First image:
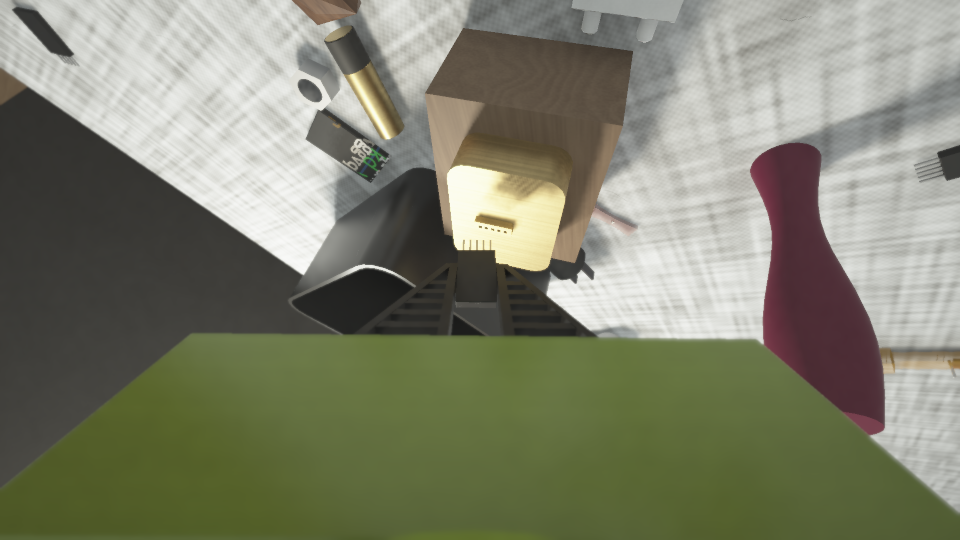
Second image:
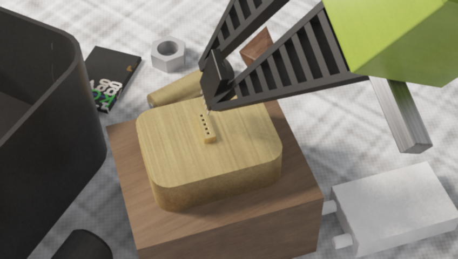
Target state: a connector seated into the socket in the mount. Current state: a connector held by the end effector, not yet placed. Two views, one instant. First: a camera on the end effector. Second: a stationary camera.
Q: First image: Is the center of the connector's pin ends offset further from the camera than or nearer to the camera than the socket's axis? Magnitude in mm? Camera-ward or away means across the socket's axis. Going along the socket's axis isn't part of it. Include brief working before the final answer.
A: The first image: tip at (477, 240), socket at (492, 229)
The second image: tip at (204, 103), socket at (205, 124)
Let g be the gap along the axis, d the offset away from the first image's camera, and s the offset to the right in the first image
s ≈ -4.4 mm
In the first image it looks 5.9 mm out along the axis: 0.8 g + 0.6 d + 0.01 s = 5.9
In the second image it looks 0.5 mm across the axis (right is positive): -1.0 d + 0.02 s = 0.5
Solving: g = 7.9 mm, d = -0.6 mm
Final answer: 0.6 mm nearer

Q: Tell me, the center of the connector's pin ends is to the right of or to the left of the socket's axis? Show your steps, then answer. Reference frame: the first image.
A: Tip at (477, 240), socket at (492, 229)
Gap along the axis ≈ 7.8 mm
Pushed straight in, it lands at (482, 225)
Its miss has a component of 11.0 px to the left
Scale that way ≈ 2.53 px/mm
Offset = 11.0 / 2.53 = 4.3 mm
Final answer: Left

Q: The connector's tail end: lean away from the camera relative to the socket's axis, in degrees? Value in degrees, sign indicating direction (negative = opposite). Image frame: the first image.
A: -13

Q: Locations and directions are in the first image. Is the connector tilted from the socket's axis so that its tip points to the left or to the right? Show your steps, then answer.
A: Tip at (477, 240)
30 mm back along its center line: (476, 302)
If it were straight, that would be at (453, 307)
The difference has a component of 20.0 px to the right
At about 2.94 px/mm, that's 20.0 / 2.94 = 6.8 mm
Its tail end leans asin(6.8 / 30) = 13° that way, so its tip points to the left
Final answer: Left

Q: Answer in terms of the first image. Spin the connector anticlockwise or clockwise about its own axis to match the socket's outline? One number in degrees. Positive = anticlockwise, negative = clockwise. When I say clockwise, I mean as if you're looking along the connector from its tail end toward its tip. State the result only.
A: 0
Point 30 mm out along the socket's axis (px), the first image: (471, 293)
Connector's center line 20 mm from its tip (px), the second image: (214, 79)
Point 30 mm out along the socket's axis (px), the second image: (201, 74)
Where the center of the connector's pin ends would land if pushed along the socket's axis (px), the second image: (205, 116)
